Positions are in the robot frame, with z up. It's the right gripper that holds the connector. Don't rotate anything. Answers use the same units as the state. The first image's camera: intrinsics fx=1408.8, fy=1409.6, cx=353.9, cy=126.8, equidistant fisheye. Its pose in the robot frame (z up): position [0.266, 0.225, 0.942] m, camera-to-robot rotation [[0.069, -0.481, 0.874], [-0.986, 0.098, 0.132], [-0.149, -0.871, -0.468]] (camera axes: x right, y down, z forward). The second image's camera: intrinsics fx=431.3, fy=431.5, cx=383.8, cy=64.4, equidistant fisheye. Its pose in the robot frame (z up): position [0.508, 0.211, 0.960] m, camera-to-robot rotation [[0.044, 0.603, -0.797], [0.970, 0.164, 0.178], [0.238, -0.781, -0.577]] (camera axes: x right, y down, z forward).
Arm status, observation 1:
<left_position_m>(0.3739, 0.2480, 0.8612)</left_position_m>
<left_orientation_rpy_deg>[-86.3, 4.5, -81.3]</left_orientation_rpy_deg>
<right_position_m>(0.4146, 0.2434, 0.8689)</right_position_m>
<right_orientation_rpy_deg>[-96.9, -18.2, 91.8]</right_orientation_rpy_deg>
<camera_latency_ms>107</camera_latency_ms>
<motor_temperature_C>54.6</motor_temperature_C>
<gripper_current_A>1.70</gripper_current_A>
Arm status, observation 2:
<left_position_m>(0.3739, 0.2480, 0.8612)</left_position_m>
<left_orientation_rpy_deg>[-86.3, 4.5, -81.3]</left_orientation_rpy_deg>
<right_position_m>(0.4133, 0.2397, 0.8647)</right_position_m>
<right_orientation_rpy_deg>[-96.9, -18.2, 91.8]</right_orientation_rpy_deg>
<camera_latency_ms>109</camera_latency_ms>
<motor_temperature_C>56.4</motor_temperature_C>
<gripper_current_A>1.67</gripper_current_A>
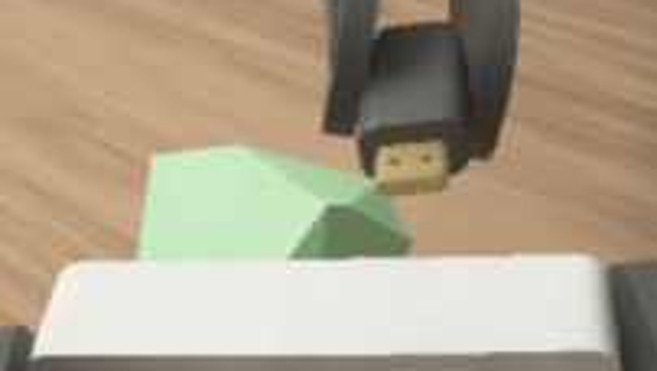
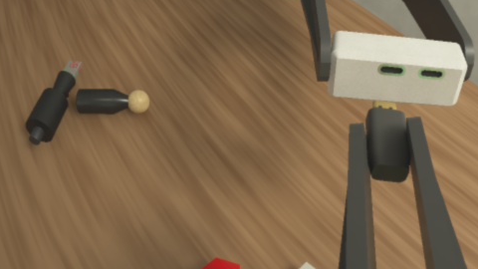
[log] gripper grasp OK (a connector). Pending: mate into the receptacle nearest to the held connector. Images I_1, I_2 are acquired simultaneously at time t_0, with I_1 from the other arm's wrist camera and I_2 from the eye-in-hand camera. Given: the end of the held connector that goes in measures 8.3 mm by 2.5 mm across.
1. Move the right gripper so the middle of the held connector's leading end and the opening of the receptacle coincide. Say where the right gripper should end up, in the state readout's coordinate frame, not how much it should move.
(0.3937, 0.2435, 0.8651)
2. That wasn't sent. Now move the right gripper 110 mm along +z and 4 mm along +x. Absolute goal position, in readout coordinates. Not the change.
(0.4173, 0.2397, 0.9747)
